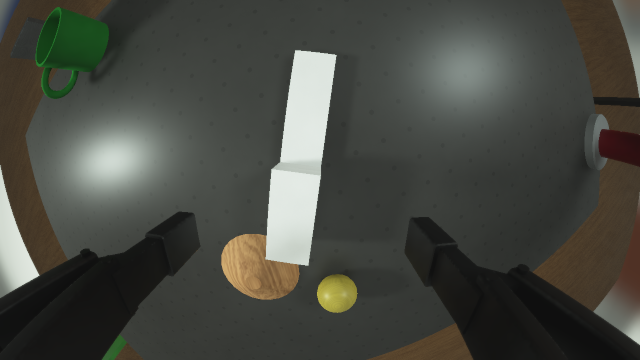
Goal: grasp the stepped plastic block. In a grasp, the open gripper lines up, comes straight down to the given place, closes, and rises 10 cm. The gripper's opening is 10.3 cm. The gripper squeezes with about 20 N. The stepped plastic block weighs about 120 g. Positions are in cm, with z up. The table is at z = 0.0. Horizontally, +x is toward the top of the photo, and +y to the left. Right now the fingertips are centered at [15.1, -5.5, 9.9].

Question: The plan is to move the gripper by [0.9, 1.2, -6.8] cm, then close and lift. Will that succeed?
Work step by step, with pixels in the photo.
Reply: Open fingertips: [224, 183] and [360, 185]
Their height above the table: 3.1 cm
Way in: clear.
The fingers overlap it by 1.3 cm from their tips.
Width at the pads: 3.5 cm
Once gripped, the pads press on it head-on.
Weight: about 120 g
Center of mass: [297, 185], 0.4 cm horizontally from the middle of where it's gripped
The pads can hold that.
Answer: Yes.

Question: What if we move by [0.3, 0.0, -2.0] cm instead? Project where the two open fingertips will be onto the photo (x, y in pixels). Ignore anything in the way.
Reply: [213, 211] and [395, 215]

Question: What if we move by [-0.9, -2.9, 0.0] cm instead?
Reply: [253, 250] and [453, 246]

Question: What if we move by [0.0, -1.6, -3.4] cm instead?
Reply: [246, 209] and [412, 211]

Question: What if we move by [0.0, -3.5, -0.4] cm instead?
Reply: [265, 231] and [461, 228]

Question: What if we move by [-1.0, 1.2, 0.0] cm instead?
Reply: [182, 246] and [379, 256]

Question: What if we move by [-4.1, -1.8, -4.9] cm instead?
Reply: [260, 254] and [399, 255]

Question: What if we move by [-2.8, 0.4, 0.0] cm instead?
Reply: [202, 274] and [391, 282]

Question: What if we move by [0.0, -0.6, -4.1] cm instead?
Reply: [235, 205] and [393, 207]
